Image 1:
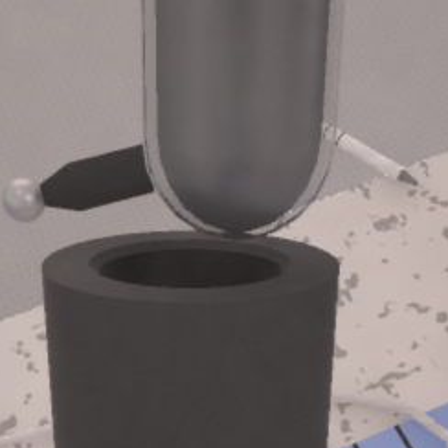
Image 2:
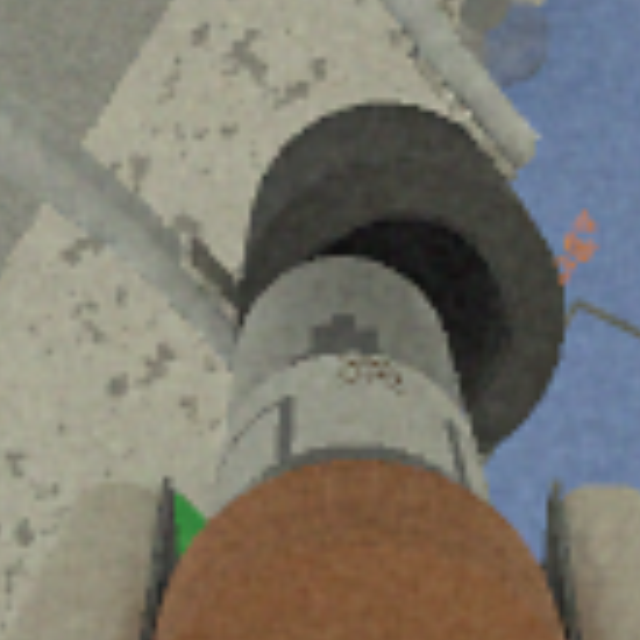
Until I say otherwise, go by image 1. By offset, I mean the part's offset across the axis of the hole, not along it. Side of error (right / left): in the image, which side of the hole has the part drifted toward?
Right
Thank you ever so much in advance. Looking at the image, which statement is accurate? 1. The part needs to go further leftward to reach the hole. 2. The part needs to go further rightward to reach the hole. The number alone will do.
1
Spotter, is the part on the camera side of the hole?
Yes
